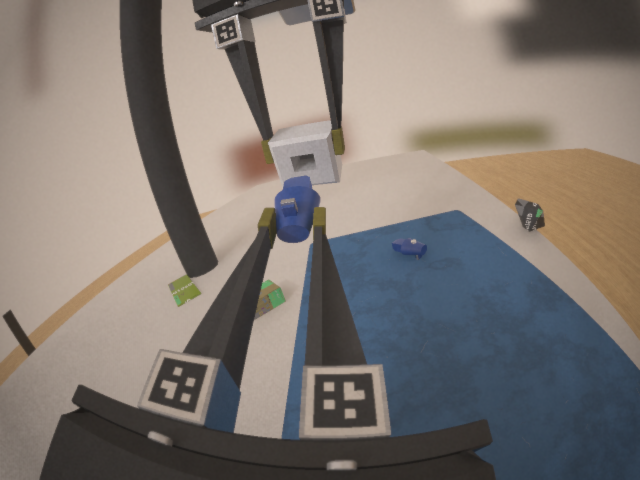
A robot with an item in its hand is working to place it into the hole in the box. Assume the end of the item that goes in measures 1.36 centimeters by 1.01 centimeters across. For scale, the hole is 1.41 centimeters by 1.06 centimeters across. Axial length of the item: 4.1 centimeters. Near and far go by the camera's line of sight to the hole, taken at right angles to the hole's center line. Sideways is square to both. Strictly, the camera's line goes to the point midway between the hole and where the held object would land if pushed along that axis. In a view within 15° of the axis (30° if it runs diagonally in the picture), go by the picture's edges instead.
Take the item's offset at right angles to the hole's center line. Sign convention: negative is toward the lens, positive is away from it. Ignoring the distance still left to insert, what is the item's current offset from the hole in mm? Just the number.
3
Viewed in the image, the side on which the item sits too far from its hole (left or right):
Right
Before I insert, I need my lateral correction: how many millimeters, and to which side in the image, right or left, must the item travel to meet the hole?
2 mm, left
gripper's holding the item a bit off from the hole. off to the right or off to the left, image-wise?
to the right
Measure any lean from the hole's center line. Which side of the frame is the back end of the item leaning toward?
Right
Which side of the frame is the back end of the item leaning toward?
Right
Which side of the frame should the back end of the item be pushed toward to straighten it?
Left
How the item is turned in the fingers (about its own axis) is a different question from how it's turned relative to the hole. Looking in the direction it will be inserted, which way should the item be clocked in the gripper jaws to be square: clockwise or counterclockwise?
Clockwise
